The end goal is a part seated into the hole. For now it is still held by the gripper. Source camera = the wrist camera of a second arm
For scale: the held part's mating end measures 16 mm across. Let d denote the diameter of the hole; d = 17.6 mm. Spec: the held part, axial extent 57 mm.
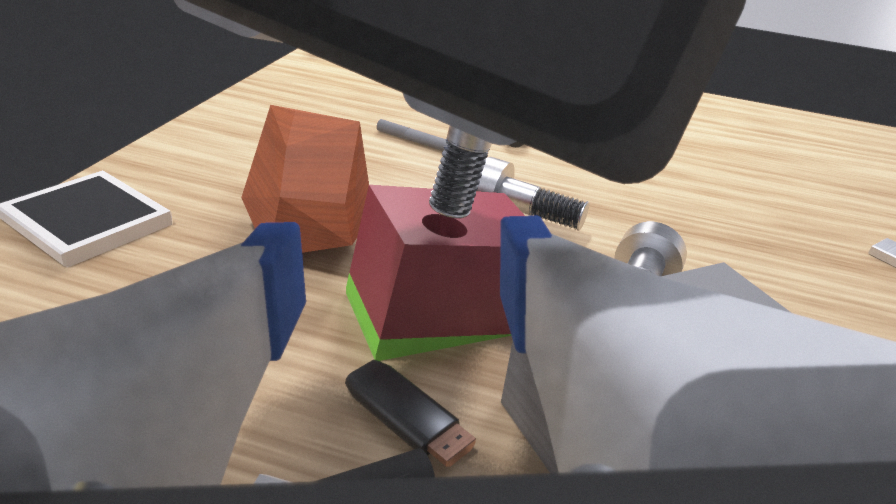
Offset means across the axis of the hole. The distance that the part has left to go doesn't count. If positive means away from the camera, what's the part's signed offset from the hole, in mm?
-4.8 mm
